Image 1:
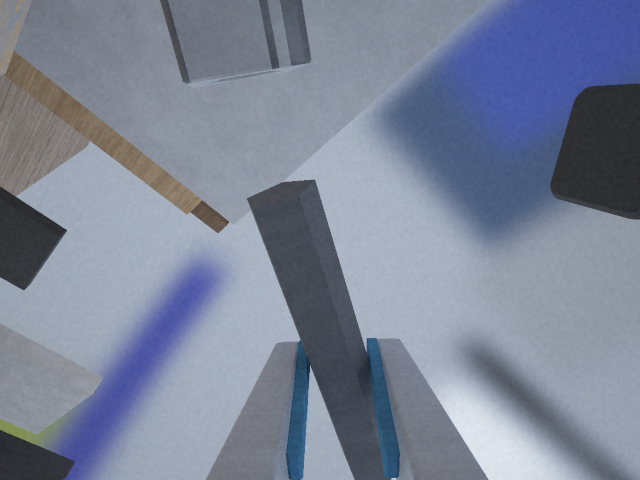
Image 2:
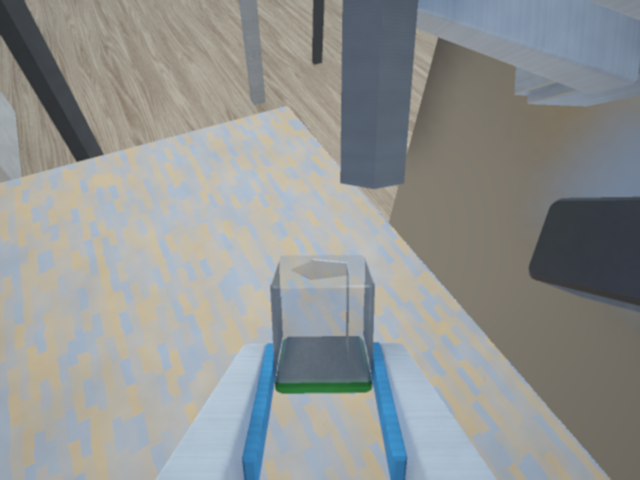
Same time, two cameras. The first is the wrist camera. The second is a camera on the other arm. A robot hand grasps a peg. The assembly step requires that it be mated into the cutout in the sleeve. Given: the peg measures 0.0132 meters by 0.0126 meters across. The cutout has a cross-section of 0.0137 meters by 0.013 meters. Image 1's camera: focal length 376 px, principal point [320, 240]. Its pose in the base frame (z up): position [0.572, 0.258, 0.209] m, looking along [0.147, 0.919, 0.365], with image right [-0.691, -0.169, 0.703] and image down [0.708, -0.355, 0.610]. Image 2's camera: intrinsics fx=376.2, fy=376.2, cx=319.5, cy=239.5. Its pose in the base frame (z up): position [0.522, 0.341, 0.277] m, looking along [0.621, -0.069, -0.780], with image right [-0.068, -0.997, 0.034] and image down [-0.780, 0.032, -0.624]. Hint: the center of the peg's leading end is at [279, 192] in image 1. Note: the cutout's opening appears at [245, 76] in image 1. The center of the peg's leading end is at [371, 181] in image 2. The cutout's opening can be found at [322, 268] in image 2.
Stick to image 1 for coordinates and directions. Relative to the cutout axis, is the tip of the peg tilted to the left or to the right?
Left
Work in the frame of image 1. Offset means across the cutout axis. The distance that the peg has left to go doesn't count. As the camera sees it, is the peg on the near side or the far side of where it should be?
the near side
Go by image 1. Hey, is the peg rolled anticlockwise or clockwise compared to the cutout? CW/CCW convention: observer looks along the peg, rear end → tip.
Anticlockwise
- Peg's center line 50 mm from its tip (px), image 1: [348, 393]
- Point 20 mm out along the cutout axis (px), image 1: [269, 182]
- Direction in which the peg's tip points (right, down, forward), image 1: [-0.27, -0.88, -0.39]
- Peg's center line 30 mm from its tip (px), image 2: [378, 19]
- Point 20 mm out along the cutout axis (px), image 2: [321, 180]
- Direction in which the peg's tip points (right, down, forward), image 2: [0.01, 0.93, 0.38]
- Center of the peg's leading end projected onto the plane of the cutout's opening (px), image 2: [369, 268]
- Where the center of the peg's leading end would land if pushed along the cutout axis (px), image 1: [253, 72]
